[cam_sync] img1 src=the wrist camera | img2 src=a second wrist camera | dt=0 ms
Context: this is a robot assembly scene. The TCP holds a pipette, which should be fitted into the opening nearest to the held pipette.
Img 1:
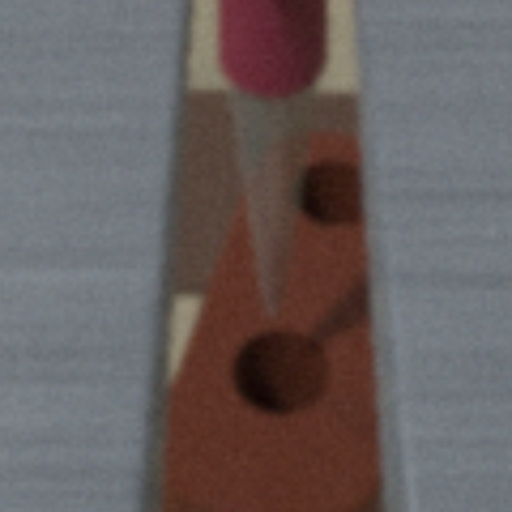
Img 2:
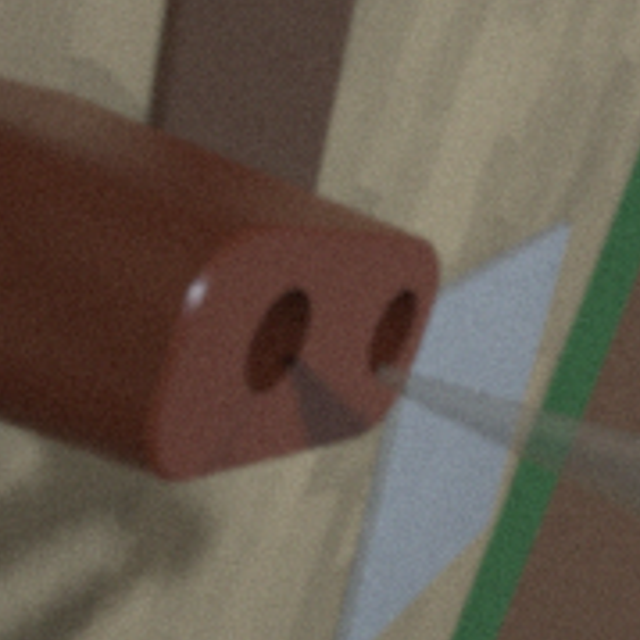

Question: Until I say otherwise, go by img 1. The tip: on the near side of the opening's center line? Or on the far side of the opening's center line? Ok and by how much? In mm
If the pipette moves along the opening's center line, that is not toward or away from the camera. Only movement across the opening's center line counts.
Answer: 0.4 mm to the near side
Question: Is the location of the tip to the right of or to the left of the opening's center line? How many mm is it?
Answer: 1.1 mm left
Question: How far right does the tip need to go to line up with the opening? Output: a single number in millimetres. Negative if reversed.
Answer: 1.1
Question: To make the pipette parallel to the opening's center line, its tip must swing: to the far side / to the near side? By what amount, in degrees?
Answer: 0.0°
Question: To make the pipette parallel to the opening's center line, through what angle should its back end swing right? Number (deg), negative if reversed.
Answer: 0.0
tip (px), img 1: (273, 310)
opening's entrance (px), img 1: (280, 371)
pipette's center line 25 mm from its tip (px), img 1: (273, 174)
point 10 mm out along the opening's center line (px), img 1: (280, 320)
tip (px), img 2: (380, 373)
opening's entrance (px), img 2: (279, 341)
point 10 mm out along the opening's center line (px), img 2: (361, 373)
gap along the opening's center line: 12.3 mm
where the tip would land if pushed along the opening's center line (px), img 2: (278, 334)
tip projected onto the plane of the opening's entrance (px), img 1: (273, 373)
